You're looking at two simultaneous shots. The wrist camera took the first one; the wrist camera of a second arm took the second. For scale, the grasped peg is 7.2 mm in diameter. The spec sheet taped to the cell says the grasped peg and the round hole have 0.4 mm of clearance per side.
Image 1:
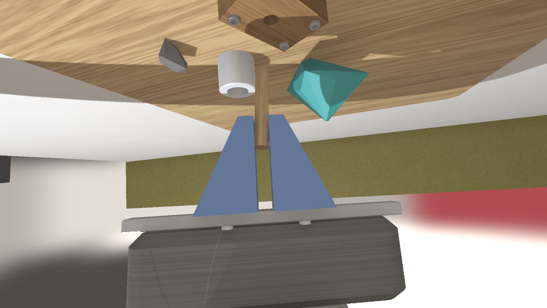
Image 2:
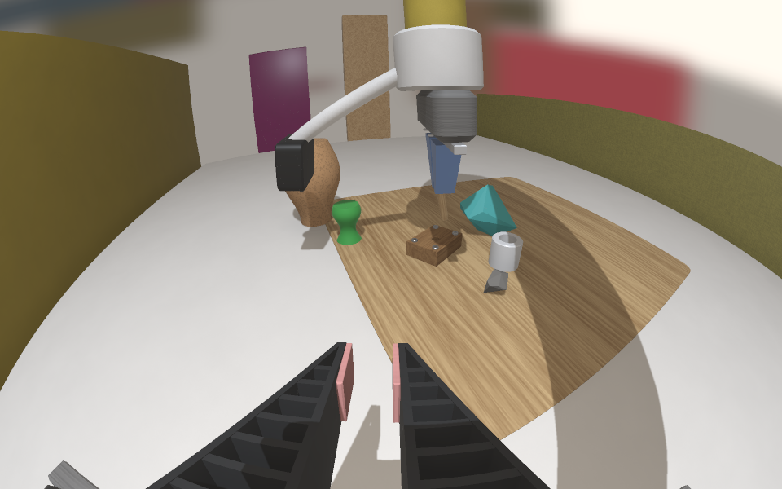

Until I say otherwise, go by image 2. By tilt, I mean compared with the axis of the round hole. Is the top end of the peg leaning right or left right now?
Left

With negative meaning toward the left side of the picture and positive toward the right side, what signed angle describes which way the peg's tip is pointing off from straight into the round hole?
+10°

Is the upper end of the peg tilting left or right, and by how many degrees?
Left, 10 degrees

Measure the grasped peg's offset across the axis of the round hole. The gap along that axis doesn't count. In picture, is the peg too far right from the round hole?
Yes

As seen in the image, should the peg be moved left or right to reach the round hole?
Left

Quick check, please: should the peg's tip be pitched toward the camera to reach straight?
Yes

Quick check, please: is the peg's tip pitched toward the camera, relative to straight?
No

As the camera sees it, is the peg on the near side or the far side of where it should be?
the near side

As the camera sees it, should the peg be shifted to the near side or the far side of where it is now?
the far side

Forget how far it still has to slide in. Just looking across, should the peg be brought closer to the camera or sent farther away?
farther away
